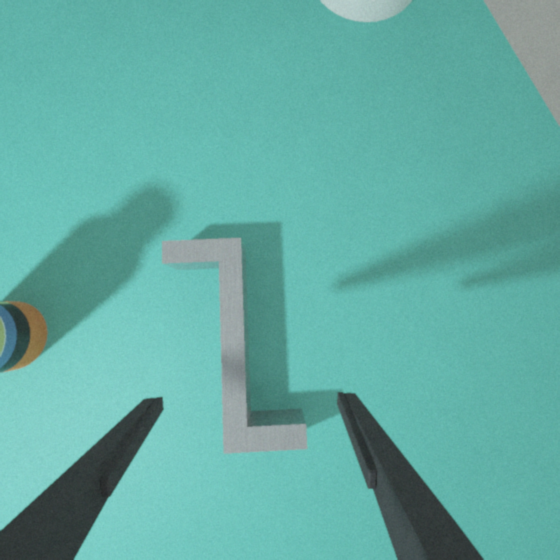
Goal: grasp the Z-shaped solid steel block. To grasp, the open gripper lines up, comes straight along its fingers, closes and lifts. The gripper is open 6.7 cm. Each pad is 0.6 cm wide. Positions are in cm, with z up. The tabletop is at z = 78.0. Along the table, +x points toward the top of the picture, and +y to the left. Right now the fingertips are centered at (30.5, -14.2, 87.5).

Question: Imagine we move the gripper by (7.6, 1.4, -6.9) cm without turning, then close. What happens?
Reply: A finger hits the Z-shaped solid steel block on the way in.

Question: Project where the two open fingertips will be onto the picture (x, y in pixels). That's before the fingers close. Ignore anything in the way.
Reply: (185, 246) and (291, 244)
